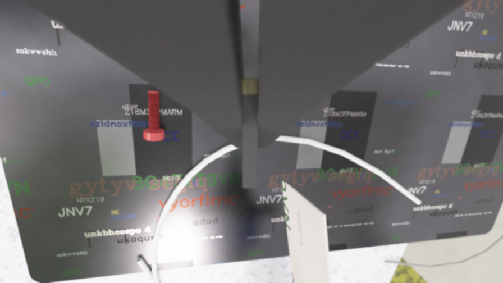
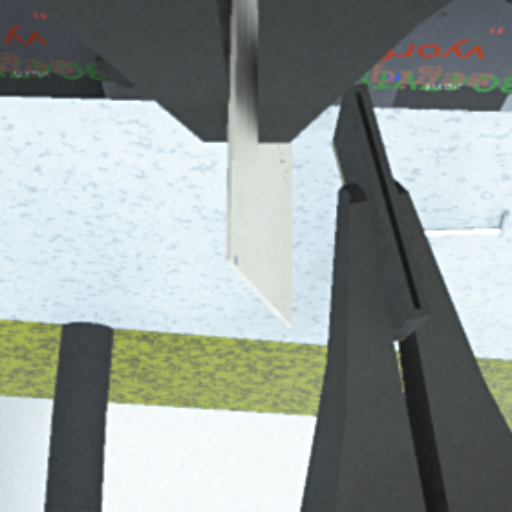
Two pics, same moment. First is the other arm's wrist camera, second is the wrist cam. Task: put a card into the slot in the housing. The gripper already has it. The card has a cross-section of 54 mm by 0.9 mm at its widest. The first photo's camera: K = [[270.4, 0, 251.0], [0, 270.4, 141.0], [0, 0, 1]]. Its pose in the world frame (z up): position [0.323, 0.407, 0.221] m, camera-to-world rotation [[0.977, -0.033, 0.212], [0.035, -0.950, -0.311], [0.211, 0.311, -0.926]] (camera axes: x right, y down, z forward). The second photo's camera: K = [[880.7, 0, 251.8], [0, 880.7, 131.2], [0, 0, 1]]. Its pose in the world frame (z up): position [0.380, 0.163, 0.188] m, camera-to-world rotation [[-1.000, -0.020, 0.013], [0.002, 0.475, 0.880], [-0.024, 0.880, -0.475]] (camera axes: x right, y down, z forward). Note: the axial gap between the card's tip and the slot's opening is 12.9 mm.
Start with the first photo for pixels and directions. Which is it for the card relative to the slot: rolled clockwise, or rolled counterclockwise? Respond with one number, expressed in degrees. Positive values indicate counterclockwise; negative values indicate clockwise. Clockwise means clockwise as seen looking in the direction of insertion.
-13
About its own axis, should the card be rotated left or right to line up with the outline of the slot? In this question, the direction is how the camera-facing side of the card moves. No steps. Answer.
Left
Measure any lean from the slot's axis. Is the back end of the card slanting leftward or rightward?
It slants rightward.
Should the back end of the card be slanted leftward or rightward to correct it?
It should be slanted leftward.
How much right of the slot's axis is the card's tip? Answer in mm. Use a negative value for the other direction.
23.9
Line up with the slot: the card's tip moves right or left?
Left
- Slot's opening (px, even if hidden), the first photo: (251, 167)
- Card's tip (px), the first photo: (299, 193)
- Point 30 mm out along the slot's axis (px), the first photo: (250, 223)
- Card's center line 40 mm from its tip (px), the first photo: (306, 266)
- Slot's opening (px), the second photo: (386, 195)
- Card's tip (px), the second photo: (290, 203)
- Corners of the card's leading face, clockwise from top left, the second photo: (288, 94), (292, 94), (292, 320), (288, 320)
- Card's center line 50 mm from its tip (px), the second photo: (264, 136)
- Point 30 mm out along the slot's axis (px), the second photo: (406, 153)
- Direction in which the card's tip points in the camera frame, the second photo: [0.13, 0.30, 0.94]
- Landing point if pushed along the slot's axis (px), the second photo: (288, 218)
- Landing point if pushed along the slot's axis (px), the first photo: (300, 168)
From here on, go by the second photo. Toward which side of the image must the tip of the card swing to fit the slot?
Left
